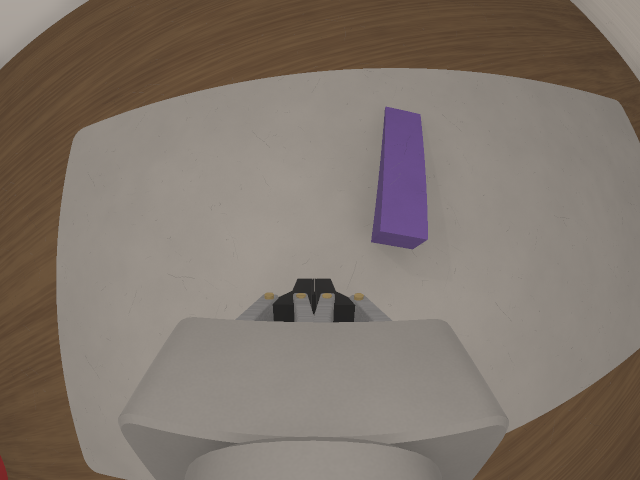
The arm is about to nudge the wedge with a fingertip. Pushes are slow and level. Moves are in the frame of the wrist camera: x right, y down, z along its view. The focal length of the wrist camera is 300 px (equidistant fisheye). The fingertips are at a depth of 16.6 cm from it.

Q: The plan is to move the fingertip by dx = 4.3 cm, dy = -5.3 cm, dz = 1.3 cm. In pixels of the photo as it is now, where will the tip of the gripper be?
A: (385, 205)

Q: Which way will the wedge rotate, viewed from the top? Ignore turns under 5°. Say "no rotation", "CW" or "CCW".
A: CCW

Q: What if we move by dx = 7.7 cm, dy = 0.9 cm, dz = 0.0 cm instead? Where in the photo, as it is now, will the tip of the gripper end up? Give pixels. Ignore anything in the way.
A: (442, 309)

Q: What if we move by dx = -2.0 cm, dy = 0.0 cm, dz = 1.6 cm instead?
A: (281, 292)

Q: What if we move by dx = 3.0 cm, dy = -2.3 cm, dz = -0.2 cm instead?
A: (368, 256)

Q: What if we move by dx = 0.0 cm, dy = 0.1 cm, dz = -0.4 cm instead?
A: (313, 301)
